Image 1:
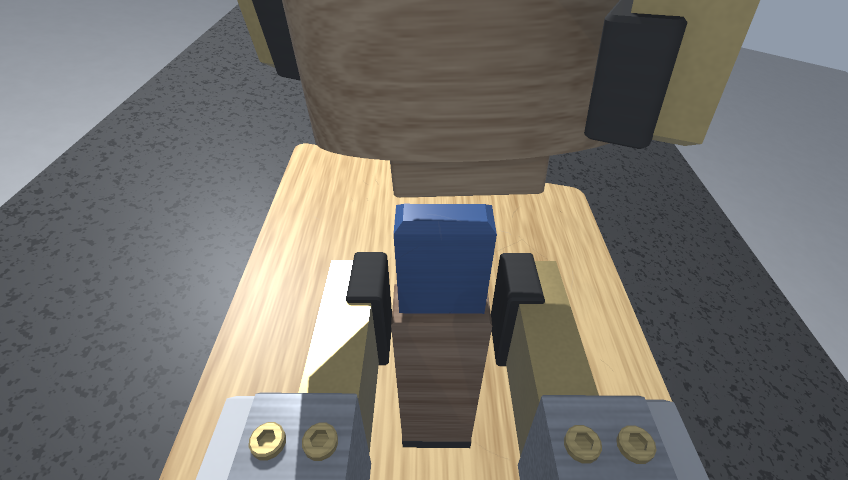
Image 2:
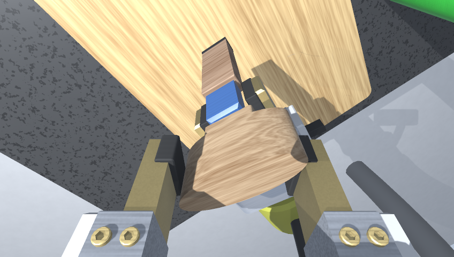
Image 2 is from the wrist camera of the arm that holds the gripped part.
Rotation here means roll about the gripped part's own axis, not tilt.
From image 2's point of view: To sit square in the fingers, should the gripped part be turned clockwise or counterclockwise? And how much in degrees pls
31° clockwise
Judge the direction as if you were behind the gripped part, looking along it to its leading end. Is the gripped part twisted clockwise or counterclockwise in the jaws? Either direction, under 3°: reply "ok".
Counterclockwise
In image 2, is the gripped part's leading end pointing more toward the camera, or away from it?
Away
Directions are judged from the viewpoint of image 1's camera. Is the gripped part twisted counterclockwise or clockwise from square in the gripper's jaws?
Counterclockwise
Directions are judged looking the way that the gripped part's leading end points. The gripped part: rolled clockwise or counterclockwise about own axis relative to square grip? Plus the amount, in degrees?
31° counterclockwise
